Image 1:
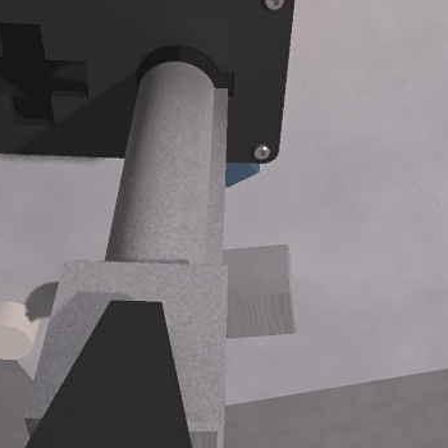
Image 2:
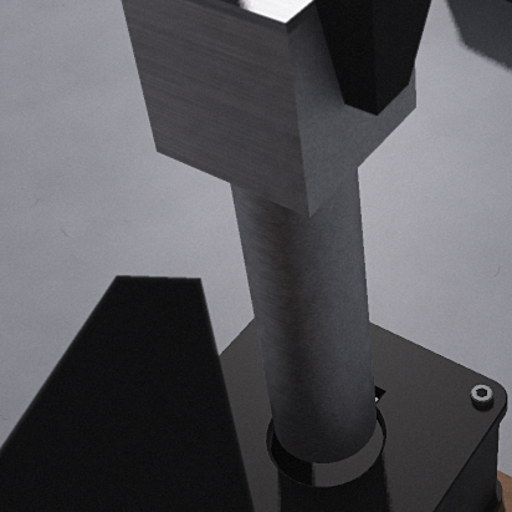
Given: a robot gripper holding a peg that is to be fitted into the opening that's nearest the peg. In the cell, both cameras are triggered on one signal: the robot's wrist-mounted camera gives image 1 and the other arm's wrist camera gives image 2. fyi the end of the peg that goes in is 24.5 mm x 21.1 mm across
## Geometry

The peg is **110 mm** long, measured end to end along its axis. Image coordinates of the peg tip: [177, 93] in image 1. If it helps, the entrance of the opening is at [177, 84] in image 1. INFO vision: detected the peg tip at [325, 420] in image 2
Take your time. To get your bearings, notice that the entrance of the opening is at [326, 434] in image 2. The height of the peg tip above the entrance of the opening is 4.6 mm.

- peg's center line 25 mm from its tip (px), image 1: [170, 149]
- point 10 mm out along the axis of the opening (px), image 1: [175, 104]
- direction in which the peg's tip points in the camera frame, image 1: [-0.02, -0.64, 0.76]
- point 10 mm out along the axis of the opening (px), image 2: [322, 405]
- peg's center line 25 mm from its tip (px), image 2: [315, 341]
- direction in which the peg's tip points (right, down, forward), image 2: [0.06, 0.75, 0.66]
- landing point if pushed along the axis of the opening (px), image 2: [327, 433]
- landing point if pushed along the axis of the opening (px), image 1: [178, 84]
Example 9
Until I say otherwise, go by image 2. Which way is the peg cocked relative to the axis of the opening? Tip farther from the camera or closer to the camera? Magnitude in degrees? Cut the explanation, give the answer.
0°
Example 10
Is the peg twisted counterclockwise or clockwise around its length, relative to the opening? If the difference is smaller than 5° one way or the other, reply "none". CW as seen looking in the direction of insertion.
none
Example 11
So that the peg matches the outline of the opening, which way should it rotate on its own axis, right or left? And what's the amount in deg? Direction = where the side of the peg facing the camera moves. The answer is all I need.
0°
